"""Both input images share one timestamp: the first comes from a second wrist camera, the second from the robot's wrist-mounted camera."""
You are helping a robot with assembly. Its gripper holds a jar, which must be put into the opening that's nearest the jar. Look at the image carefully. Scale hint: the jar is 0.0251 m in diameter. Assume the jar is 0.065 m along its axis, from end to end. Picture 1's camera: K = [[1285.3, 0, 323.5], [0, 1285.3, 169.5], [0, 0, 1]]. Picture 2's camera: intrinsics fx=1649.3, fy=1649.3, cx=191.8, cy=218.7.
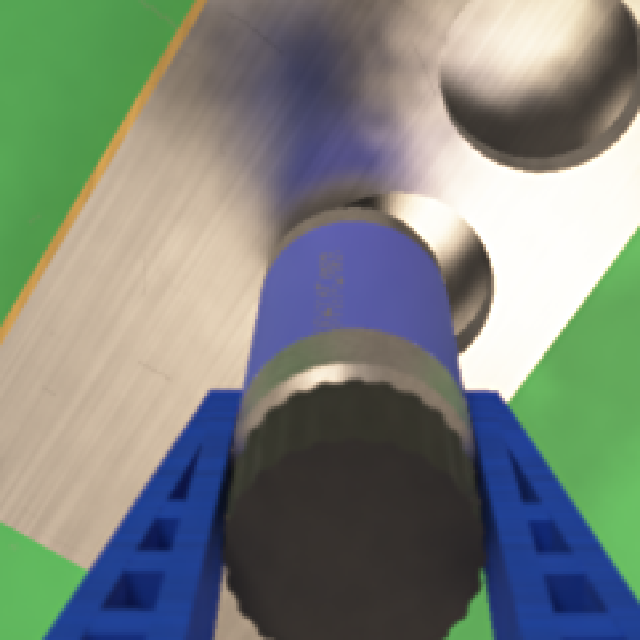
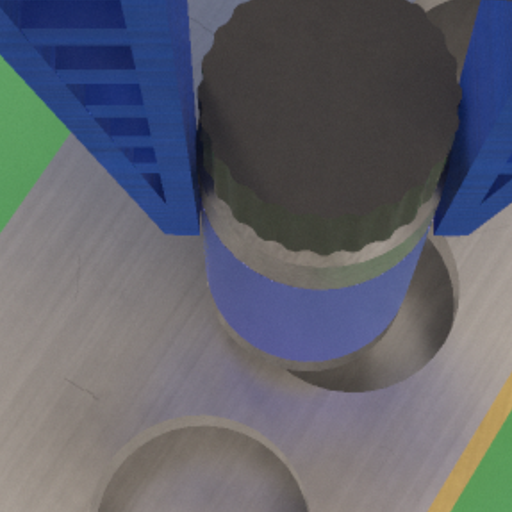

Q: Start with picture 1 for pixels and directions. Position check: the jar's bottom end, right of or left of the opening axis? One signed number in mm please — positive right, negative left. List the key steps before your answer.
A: Leading end at (353, 289), opening at (396, 287)
Gap along the axis ≈ 2.3 mm
Pushed straight in, it lands at (354, 283)
Its miss has a component of 42.0 px left
Scale that way ≈ 7.14 px/mm
Offset = 42.0 / 7.14 = 5.9 mm
So: -5.9

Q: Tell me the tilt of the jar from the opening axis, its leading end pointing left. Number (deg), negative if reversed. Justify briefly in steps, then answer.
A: Leading end at (353, 289)
50 mm back along its center line: (353, 471)
If it were straight, that would be at (340, 470)
The difference has a component of 13.3 px right
At about 9.88 px/mm, that's 13.3 / 9.88 = 1.3 mm
Its tail end leans asin(1.3 / 50) = 1° that way, so its leading end points left
So: 1

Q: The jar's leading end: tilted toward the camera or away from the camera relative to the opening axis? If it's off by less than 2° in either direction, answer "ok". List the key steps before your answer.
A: Leading end at (353, 289)
50 mm back along its center line: (353, 471)
If it were straight, that would be at (340, 470)
The difference has a component of 0.4 px away from the camera
At about 8.83 px/mm, that's 0.4 / 8.83 = 0.0 mm
Its tail end leans asin(0.0 / 50) = 0° that way
So: ok

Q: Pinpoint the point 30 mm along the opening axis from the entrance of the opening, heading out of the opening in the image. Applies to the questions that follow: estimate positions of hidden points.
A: (397, 380)

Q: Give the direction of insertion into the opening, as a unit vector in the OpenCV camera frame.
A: [0.05, -0.28, 0.96]

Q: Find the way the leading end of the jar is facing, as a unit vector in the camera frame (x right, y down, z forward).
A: [0.02, -0.28, 0.96]

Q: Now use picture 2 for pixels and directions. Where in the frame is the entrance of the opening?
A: (351, 286)

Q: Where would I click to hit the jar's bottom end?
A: (305, 278)

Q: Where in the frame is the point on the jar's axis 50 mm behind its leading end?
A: (322, 148)

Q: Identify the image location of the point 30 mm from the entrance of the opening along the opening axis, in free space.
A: (359, 218)

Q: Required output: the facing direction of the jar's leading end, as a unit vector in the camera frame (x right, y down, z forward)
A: [0.03, 0.29, 0.96]

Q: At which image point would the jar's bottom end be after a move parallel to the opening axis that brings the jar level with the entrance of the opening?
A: (305, 282)
